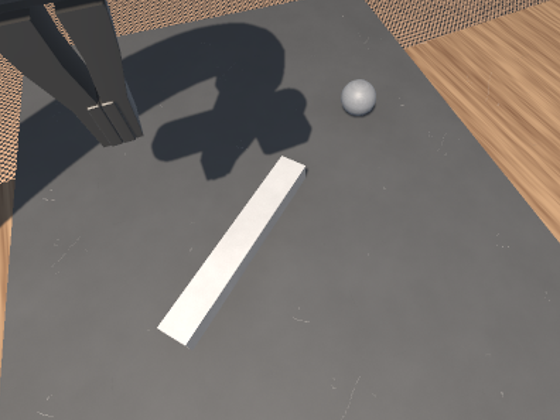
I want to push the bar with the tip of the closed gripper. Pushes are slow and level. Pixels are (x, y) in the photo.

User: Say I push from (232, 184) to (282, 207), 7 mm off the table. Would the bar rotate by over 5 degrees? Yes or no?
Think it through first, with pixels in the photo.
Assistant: In the photo, it goes mostly right.
The center of mass is at (242, 241).
The push's line passes above the center of mass.
Pushing right, above the center of mass, turns it clockwise.
Answer: Yes
